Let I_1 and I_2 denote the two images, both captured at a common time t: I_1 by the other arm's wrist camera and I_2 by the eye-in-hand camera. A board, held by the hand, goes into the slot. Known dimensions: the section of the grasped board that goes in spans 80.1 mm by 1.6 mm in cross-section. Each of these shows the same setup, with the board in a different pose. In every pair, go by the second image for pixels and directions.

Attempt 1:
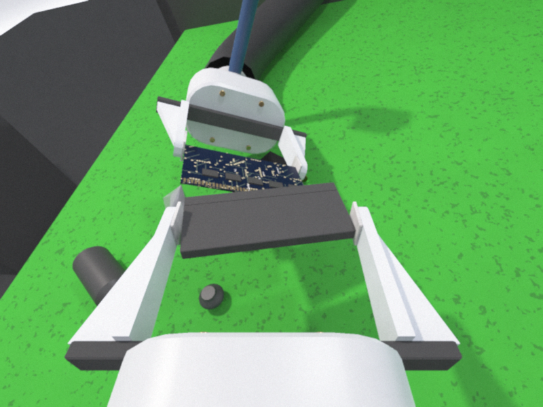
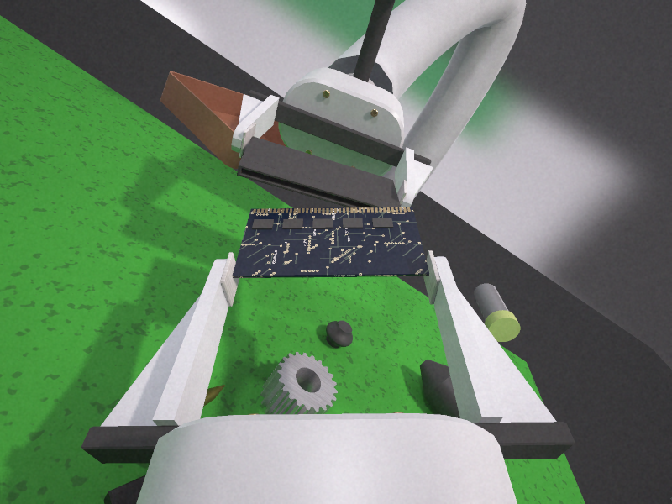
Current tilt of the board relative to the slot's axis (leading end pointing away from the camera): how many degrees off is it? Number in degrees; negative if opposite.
-6
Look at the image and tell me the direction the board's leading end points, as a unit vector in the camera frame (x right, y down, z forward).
[-0.01, -0.69, 0.73]

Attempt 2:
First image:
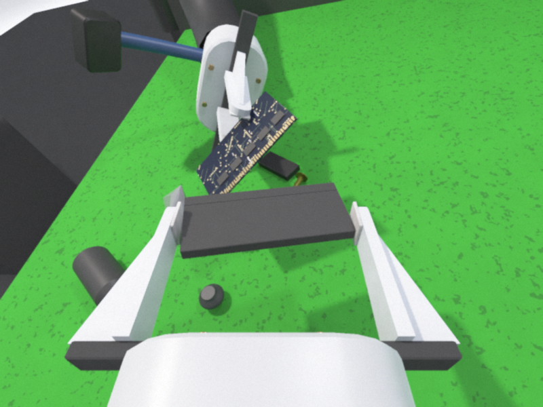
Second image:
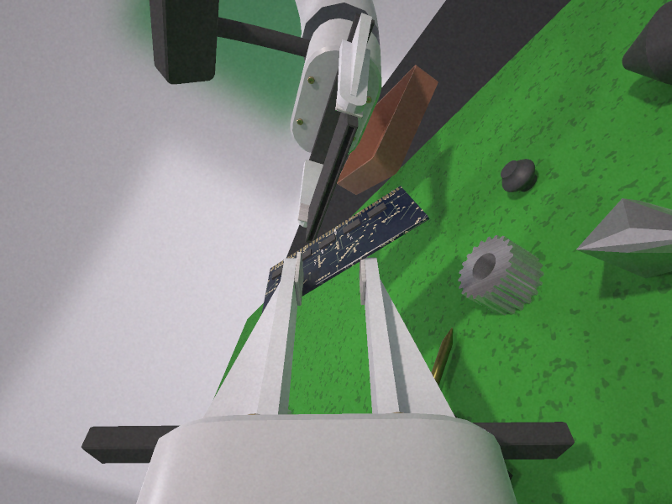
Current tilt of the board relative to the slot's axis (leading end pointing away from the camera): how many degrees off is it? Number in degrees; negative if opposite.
18
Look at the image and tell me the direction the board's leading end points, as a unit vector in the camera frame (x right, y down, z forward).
[-0.08, -0.43, 0.90]

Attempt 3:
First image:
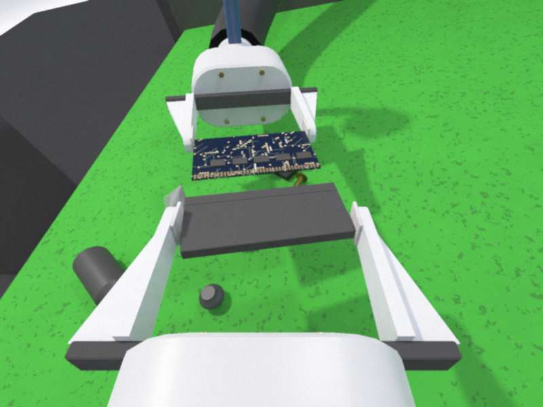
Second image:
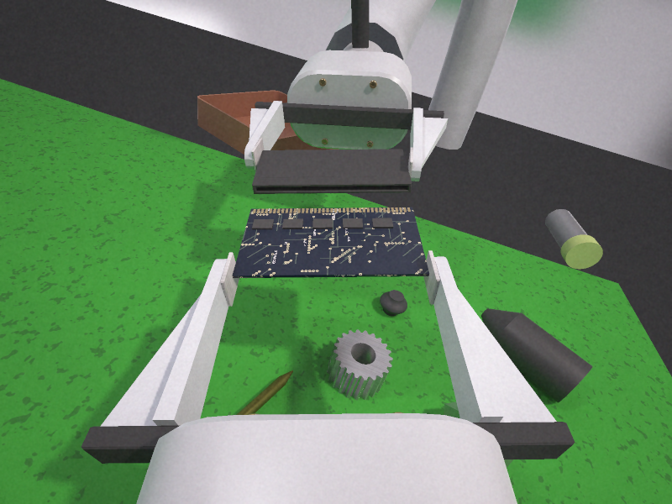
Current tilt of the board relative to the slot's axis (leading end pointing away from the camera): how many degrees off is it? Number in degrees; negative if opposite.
0
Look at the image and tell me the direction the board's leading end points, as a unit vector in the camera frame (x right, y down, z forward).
[-0.01, -0.69, 0.73]

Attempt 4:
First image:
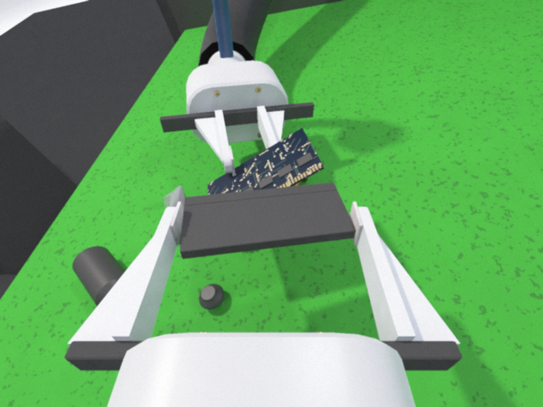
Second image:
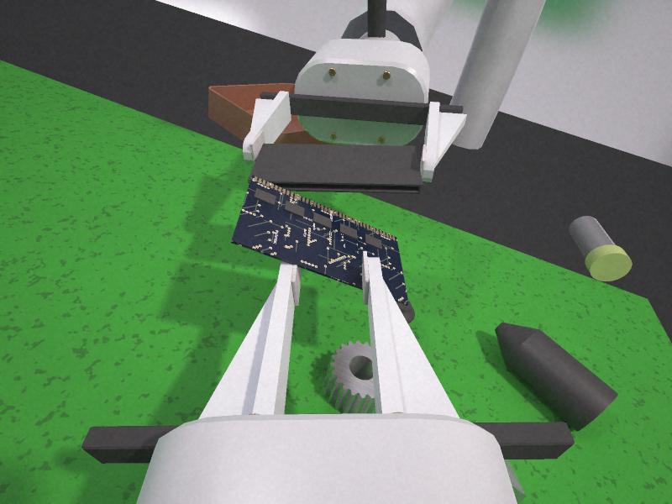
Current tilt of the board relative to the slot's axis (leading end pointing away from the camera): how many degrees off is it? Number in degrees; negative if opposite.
1
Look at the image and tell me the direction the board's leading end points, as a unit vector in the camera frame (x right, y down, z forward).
[-0.01, -0.69, 0.73]
